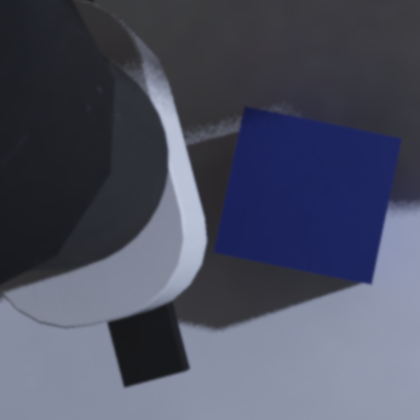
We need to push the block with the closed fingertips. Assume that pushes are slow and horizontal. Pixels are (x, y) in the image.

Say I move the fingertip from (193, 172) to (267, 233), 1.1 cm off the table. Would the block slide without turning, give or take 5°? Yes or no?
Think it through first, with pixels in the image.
In the image, it goes mostly right.
The center of mass is at (311, 199).
The push's line passes below the center of mass.
Pushing right, below the center of mass, turns it counterclockwise.
Answer: No
